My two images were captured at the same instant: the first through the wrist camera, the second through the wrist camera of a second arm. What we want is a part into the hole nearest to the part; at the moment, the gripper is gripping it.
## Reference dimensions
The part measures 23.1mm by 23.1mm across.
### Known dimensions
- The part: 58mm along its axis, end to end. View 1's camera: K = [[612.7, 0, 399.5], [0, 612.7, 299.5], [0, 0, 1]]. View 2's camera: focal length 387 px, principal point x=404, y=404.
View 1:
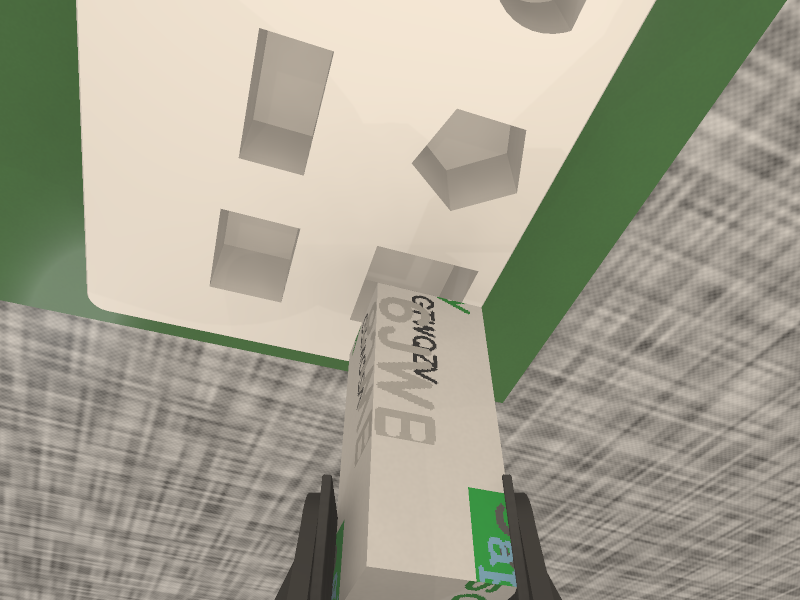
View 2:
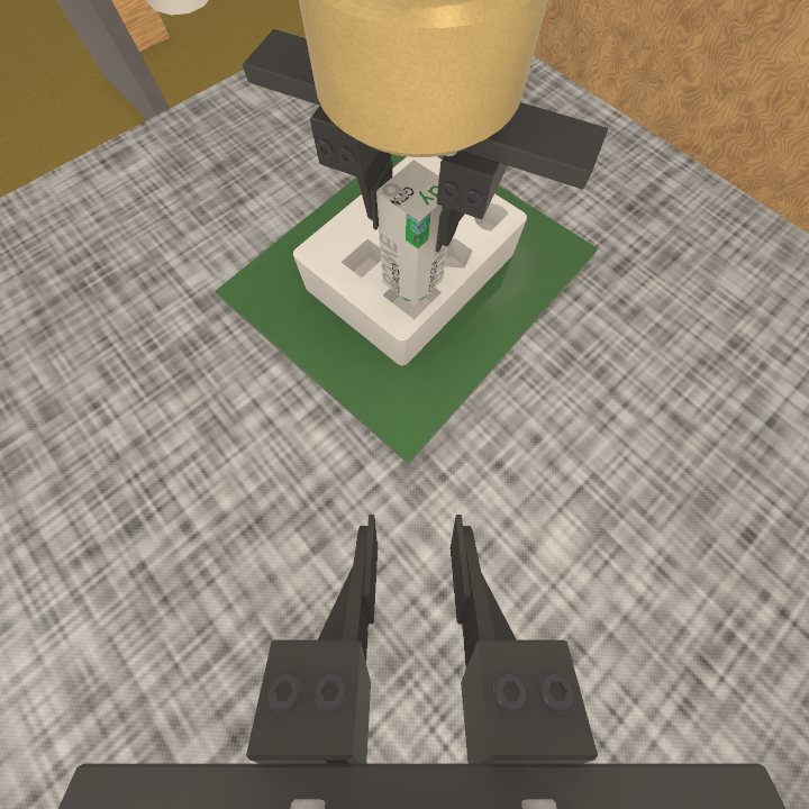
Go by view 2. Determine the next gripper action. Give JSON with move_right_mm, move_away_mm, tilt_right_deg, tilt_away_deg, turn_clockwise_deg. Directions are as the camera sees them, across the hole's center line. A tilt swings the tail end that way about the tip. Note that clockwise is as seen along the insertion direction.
{"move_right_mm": -0.1, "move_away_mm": 0.1, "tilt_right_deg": 0, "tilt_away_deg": 0, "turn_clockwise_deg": 0}

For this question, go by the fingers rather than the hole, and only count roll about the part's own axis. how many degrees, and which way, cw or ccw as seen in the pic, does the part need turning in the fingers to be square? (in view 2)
18° ccw
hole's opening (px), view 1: x=411, y=296
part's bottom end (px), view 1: x=413, y=331
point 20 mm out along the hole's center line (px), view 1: x=413, y=360
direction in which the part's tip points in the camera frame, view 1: [0.00, -0.68, 0.73]
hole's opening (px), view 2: x=412, y=293
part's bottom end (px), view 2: x=412, y=281
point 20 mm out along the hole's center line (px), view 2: x=413, y=270
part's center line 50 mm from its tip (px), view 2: x=415, y=206
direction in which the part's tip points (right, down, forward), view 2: [0.00, 0.33, 0.95]
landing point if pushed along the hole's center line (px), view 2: x=412, y=294
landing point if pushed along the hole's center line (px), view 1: x=412, y=296

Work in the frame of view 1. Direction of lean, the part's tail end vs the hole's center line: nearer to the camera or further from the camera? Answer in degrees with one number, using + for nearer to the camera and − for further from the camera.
0

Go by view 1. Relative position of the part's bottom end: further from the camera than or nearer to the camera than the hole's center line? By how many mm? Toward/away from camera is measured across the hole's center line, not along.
further, 0.1 mm
